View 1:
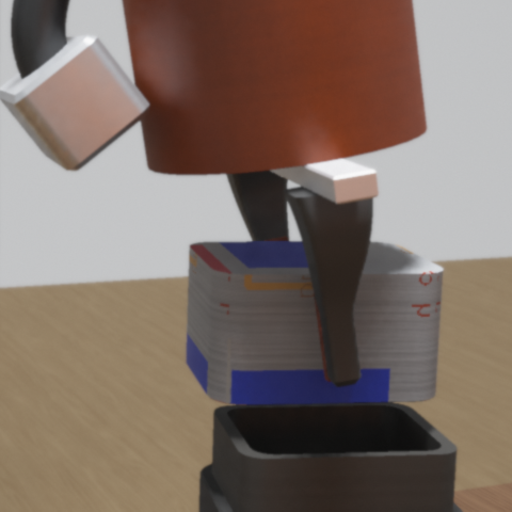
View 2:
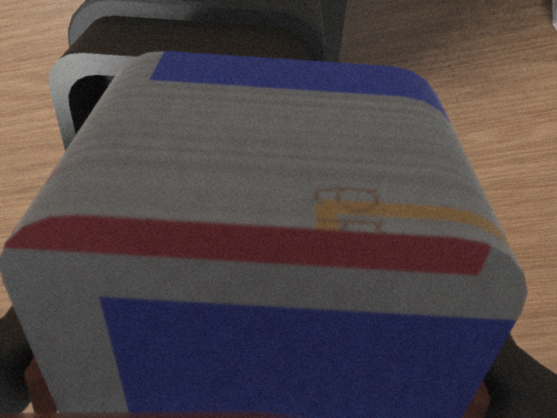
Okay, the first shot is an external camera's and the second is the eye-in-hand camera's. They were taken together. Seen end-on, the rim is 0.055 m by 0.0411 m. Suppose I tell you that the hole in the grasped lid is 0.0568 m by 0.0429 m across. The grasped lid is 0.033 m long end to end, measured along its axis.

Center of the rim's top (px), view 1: (330, 428)
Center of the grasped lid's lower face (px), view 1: (305, 377)
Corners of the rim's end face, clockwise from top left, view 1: (209, 405), (405, 401), (465, 453), (243, 459)
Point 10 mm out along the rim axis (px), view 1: (332, 390)
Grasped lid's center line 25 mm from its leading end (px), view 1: (309, 285)
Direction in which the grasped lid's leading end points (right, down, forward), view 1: [-0.02, 0.99, 0.15]
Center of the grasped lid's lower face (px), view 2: (269, 230)
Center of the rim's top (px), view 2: (189, 203)
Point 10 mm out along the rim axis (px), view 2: (179, 240)
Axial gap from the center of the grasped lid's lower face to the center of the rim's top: 9 mm
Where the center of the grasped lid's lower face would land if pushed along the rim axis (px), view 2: (271, 197)
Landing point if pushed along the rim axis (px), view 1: (304, 410)
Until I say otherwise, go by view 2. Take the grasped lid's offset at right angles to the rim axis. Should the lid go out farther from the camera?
Yes
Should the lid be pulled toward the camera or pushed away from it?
pushed
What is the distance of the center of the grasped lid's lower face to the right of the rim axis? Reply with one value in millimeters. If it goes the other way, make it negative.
14
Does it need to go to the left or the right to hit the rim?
left
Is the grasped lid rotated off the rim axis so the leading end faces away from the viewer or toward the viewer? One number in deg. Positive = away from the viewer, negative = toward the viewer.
0
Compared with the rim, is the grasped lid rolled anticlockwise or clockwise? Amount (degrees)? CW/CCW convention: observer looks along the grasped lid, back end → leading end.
0°
